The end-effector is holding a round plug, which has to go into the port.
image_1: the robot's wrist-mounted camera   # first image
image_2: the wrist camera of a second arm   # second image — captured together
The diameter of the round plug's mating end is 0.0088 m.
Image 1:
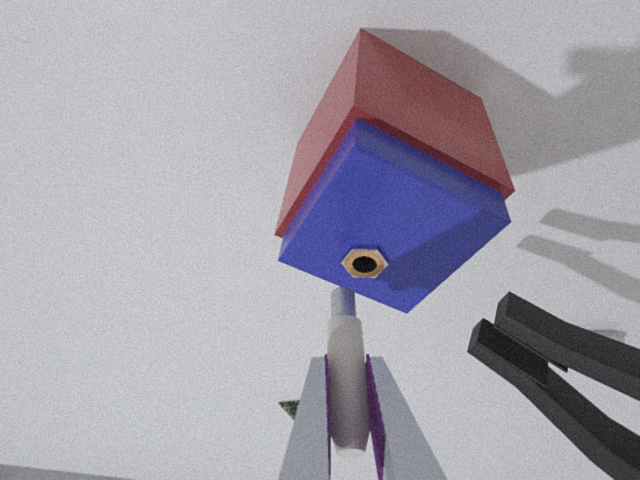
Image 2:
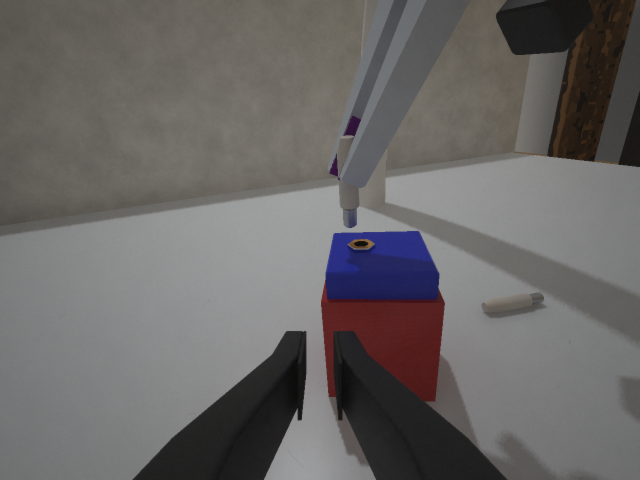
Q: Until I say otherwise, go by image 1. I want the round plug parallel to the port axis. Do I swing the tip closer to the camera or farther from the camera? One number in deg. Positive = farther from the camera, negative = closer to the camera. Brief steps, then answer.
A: Tip at [342, 291]
50 mm back along its center line: [349, 433]
If it were straight, that would be at [331, 429]
The difference has a component of 4.0 px farther from the camera
At about 1.5 px/mm, that's 4.0 / 1.5 = 2.7 mm
Its tail end leans asin(2.7 / 50) = 3° that way, so its tip points closer to the camera
So: +3

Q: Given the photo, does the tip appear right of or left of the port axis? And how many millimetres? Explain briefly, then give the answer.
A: Tip at [342, 291], port at [364, 264]
Gap along the axis ≈ 10.7 mm
Pushed straight in, it lands at [344, 269]
Its miss has a component of 19.9 px left
Scale that way ≈ 2.66 px/mm
Offset = 19.9 / 2.66 = 7.5 mm
So: Left, 7.5 mm

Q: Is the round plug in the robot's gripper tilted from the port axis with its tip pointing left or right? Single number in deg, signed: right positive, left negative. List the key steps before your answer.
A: Tip at [342, 291]
50 mm back along its center line: [349, 433]
If it were straight, that would be at [331, 429]
The difference has a component of 18.4 px right
At about 3.55 px/mm, that's 18.4 / 3.55 = 5.2 mm
Its tail end leans asin(5.2 / 50) = 6° that way, so its tip points left
So: -6

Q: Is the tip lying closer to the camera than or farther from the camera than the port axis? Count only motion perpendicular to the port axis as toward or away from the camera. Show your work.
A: Image 1: tip at [342, 291], port at [364, 264]
Image 2: tip at [350, 225], port at [361, 243]
Let g be the gap along the axis, d the offset away from image 1's camera, and s the offset to the right in image 1
s ≈ -7.5 mm
In image 1 it looks 10.1 mm out along the axis: 0.73 g + 0.69 d + 0.02 s = 10.1
In image 2 it looks 11.8 mm out along the axis: 0.92 g - 0.19 d - 0.36 s = 11.8
Solving: g = 10.6 mm, d = 3.6 mm
So: Farther
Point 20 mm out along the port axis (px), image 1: [363, 307]
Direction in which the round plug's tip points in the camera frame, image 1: [-0.01, -0.73, 0.69]
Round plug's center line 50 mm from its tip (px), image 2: [347, 146]
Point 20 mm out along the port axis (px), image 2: [360, 213]
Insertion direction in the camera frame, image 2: [0.07, 0.92, 0.39]
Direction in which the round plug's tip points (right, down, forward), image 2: [0.08, 0.87, 0.49]
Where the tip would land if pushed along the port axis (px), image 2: [350, 240]
